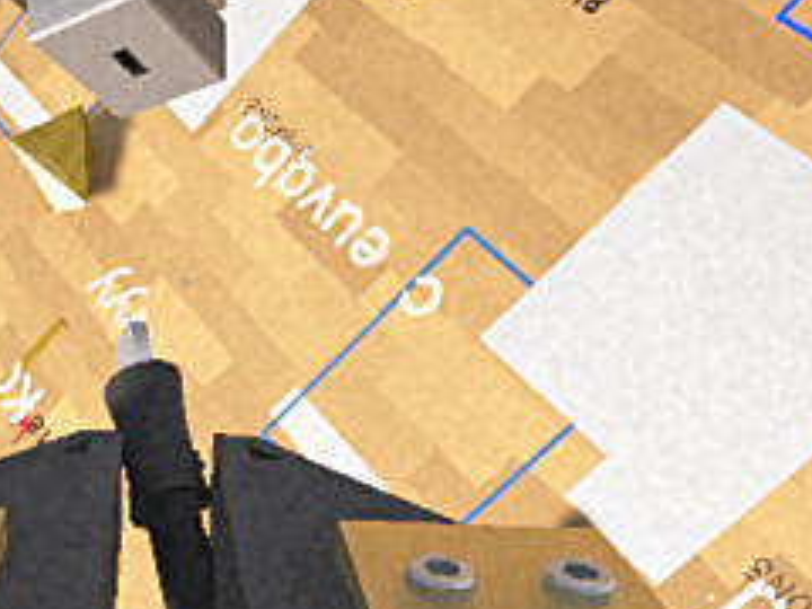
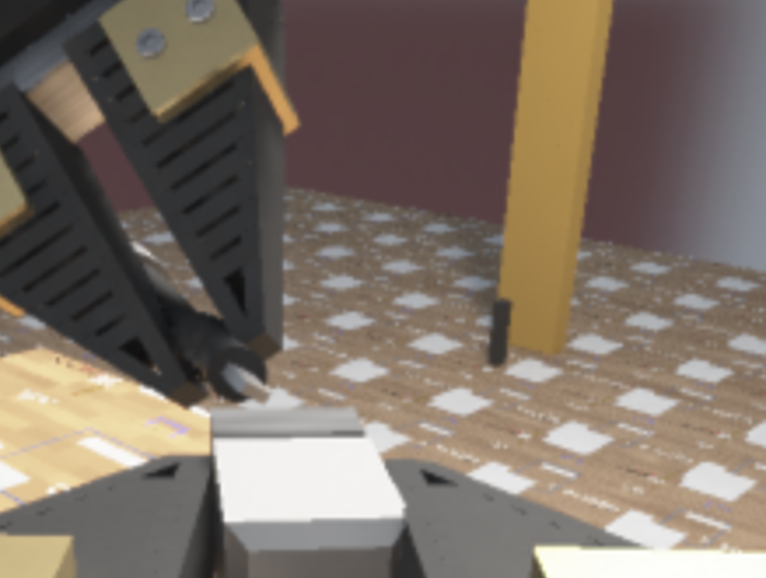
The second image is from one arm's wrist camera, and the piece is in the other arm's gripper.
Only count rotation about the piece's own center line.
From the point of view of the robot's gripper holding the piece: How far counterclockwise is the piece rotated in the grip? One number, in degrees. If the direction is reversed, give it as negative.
-22

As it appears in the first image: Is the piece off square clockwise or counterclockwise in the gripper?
clockwise
